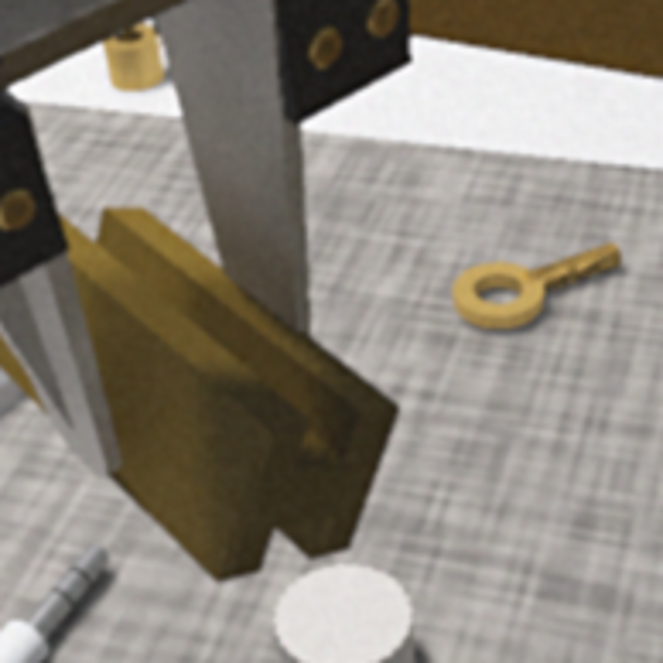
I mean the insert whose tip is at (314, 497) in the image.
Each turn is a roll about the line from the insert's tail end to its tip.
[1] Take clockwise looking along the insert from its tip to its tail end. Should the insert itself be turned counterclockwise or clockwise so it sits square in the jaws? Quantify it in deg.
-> Counterclockwise, 29 degrees

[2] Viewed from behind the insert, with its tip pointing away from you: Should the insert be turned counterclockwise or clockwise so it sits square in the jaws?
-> Clockwise

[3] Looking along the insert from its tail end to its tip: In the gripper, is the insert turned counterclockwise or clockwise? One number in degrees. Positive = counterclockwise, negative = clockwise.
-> +29

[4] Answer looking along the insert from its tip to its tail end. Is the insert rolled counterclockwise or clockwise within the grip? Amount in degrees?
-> Clockwise, 29 degrees
